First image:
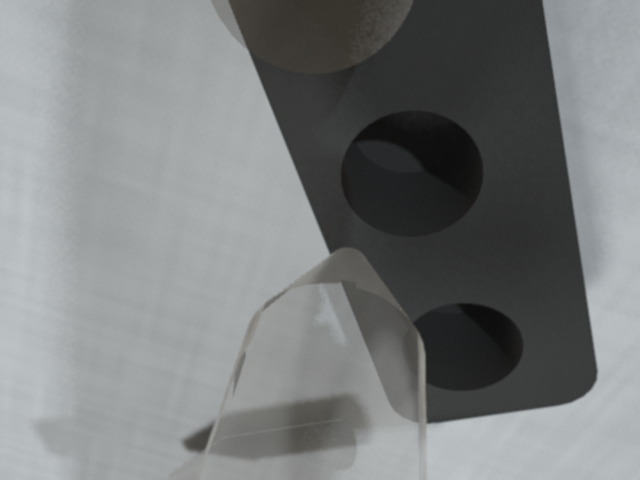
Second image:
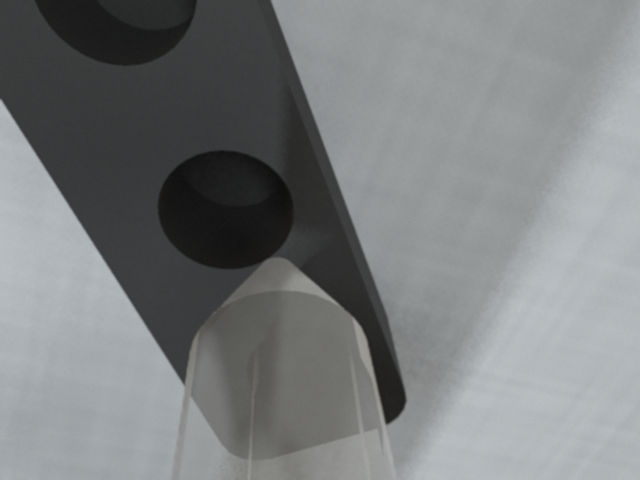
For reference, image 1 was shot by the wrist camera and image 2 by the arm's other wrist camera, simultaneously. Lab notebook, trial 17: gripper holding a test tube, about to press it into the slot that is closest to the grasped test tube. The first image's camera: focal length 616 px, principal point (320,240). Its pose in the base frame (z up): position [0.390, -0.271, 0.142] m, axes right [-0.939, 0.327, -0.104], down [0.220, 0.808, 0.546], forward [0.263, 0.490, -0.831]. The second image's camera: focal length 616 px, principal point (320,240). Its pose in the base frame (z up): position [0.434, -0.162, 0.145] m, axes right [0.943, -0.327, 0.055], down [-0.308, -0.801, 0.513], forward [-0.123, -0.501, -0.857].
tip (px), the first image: (348,262)
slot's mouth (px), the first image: (411,177)
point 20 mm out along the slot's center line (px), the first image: (413,231)
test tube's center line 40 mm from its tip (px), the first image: (315,466)
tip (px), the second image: (277,272)
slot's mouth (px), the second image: (226,213)
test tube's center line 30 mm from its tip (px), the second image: (281,405)
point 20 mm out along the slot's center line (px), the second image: (218,266)
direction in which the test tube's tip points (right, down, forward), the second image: [-0.08, -0.52, 0.85]
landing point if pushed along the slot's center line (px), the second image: (277,200)
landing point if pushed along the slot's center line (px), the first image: (356,186)
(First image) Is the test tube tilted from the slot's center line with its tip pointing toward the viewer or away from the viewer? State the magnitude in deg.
0°
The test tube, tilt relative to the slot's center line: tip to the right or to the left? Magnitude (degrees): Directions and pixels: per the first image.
right, 1°
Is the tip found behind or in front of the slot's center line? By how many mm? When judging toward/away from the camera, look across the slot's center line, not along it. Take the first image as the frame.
behind, 2.4 mm
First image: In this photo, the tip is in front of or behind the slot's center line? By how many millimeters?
behind, 2.4 mm
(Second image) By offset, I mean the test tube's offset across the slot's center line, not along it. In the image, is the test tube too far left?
No
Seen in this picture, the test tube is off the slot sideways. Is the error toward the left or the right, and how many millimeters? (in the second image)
Toward the right, 10.2 mm
